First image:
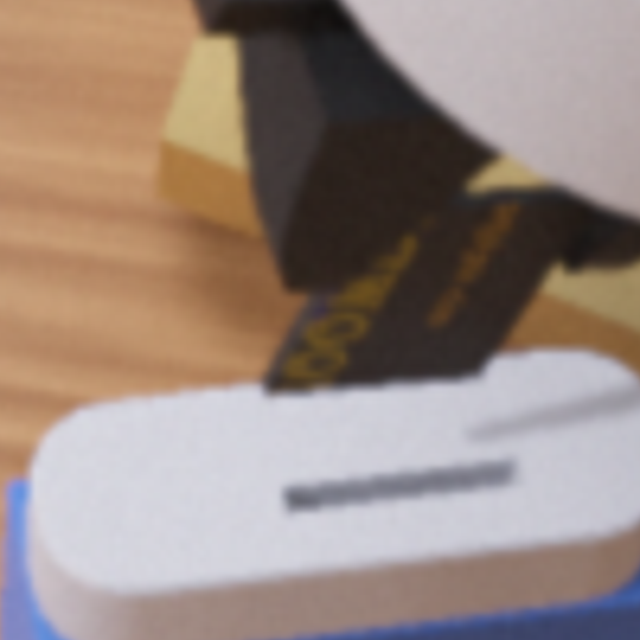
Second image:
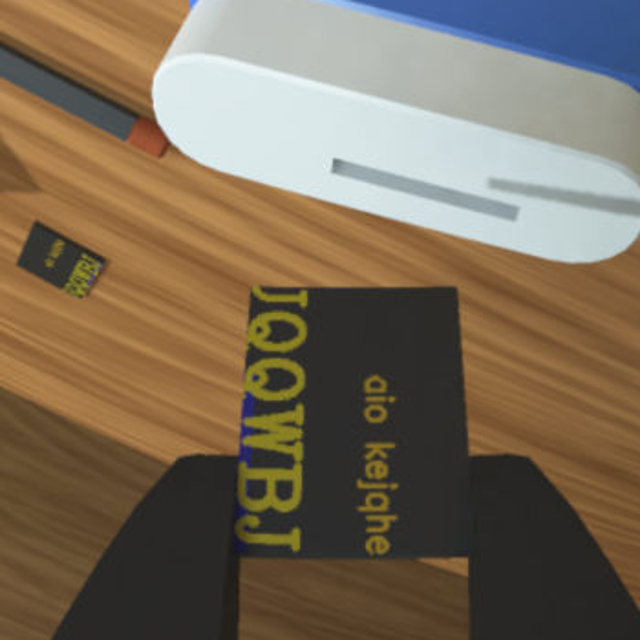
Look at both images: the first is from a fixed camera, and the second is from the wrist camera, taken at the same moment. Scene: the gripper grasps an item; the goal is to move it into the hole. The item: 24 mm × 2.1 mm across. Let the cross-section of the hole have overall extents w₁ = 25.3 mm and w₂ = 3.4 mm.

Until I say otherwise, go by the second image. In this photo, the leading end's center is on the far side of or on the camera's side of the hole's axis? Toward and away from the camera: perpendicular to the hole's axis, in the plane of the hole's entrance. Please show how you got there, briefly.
The second image: leading end at (354, 290), hole at (425, 190)
The first image: leading end at (369, 382), hole at (402, 485)
Let g be the gap along the axis, d the offset away from the second image's camera, and s the offset to the right in the second image
s ≈ -5.1 mm
In the second image it looks 13.5 mm out along the axis: 0.79 g + 0.61 d + 0.02 s = 13.5
In the first image it looks 9.3 mm out along the axis: 0.51 g - 0.8 d + 0.32 s = 9.3
Solving: g = 18.6 mm, d = -1.8 mm
So: camera's side
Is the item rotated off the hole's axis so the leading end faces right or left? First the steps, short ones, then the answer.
Leading end at (354, 290)
30 mm back along its center line: (354, 539)
If it were straight, that would be at (280, 529)
The difference has a component of 73.3 px right
At about 9.94 px/mm, that's 73.3 / 9.94 = 7.4 mm
Its tail end leans asin(7.4 / 30) = 14° that way, so its leading end points left
So: left
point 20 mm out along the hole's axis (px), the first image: (425, 386)
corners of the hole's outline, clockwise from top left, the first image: (279, 486), (518, 457), (524, 485), (286, 514)
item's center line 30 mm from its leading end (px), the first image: (478, 207)
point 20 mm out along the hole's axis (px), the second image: (391, 319)
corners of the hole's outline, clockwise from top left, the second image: (333, 157), (521, 207), (515, 221), (331, 173)
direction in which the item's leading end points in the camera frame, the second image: [0.00, -0.72, 0.70]
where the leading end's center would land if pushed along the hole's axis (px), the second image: (389, 171)
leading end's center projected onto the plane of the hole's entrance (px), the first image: (350, 475)
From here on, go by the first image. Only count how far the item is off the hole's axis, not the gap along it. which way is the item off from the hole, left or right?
left
